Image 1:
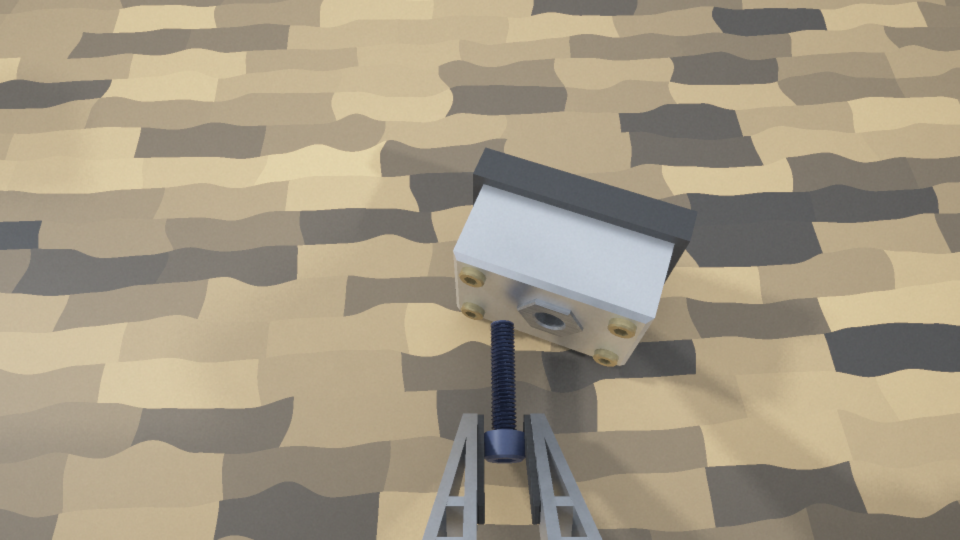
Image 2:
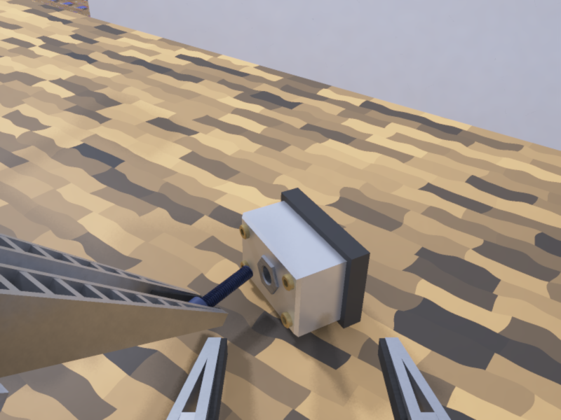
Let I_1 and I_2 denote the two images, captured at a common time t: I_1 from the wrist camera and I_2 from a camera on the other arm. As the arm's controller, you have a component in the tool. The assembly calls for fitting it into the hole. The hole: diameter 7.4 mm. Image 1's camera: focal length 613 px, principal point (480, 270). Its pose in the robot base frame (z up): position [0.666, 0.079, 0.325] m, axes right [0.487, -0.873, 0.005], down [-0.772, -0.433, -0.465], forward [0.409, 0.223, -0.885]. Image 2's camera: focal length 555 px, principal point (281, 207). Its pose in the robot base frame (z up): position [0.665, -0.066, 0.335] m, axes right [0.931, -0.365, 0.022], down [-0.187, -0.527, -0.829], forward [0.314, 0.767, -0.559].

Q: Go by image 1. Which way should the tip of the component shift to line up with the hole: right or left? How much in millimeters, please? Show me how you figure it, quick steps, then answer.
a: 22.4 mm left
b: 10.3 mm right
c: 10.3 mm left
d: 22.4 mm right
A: Tip at (502, 324), hole at (548, 321)
Gap along the axis ≈ 2.7 mm
Pushed straight in, it lands at (505, 314)
Its miss has a component of 42.2 px left
Scale that way ≈ 4.11 px/mm
Offset = 42.2 / 4.11 = 10.3 mm
So: b
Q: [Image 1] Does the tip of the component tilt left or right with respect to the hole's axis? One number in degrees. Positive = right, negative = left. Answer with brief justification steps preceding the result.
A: Tip at (502, 324)
30 mm back along its center line: (504, 448)
If it were straight, that would be at (457, 439)
The difference has a component of 47.4 px right
At about 4.45 px/mm, that's 47.4 / 4.45 = 10.7 mm
Its rear end leans asin(10.7 / 30) = 21° that way, so its tip points left
So: -21
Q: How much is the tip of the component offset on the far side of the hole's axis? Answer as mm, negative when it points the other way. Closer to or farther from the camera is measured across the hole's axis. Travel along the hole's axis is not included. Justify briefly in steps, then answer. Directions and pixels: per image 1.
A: Image 1: tip at (502, 324), hole at (548, 321)
Image 2: tip at (248, 271), hole at (266, 275)
Let g be the gap along the axis, d the offset away from image 1's camera, and s the offset to the right in image 1
s ≈ -10.3 mm
In image 1 it looks 4.5 mm out along the axis: 0.92 g + 0.4 d + 0.02 s = 4.5
In image 2 it looks -4.1 mm across the axis (down is positive): 0.66 d + 0.75 s = -4.1
Solving: g = 2.7 mm, d = 5.5 mm
So: 5.5
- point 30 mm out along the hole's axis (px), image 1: (506, 440)
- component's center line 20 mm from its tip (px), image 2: (213, 297)
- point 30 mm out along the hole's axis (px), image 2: (196, 300)
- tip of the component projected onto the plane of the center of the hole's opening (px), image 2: (254, 269)
